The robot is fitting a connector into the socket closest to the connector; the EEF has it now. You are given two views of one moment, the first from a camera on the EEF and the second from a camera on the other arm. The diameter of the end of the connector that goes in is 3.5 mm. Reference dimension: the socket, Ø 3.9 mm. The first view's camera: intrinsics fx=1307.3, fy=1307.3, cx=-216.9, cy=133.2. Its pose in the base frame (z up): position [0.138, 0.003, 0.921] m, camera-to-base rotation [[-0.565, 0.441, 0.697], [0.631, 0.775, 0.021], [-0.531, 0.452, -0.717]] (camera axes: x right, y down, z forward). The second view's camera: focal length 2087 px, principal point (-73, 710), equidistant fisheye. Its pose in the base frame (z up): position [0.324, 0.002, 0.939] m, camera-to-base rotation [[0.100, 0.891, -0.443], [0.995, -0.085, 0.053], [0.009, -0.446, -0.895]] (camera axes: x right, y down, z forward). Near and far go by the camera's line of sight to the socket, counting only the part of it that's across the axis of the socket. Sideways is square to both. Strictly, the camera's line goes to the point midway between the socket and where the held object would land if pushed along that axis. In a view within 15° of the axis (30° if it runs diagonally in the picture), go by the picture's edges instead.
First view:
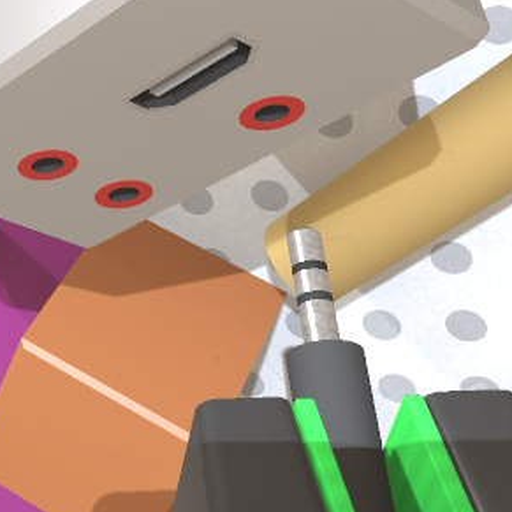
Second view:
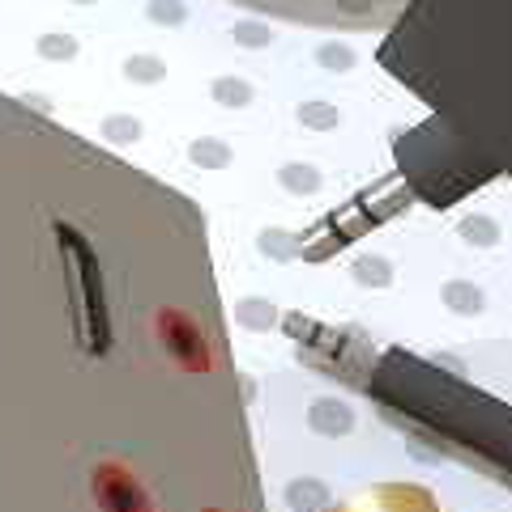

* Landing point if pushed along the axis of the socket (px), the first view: (272, 110)
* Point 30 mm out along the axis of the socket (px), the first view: (332, 359)
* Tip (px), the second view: (305, 251)
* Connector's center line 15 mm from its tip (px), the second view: (430, 168)
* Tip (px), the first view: (303, 232)
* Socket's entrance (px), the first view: (271, 113)
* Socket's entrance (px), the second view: (183, 340)
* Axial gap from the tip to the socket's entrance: 15.6 mm
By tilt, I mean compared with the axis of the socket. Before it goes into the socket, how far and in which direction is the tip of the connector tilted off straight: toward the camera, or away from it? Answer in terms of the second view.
4° away from the camera
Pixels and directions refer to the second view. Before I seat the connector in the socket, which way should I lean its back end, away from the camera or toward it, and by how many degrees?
Away from the camera, by 4 degrees.
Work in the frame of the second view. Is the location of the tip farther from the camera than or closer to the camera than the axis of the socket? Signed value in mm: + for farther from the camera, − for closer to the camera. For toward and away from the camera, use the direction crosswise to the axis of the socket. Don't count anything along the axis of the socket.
0.0
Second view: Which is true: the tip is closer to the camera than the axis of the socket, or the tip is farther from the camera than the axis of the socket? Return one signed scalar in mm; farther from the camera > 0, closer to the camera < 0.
0.0
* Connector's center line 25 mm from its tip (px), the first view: (342, 459)
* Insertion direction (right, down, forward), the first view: [-0.01, -0.85, 0.53]
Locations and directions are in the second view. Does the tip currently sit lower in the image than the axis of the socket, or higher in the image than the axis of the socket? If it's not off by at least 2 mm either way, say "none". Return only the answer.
none
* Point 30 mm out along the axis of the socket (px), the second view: (431, 175)
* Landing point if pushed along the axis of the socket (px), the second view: (180, 335)
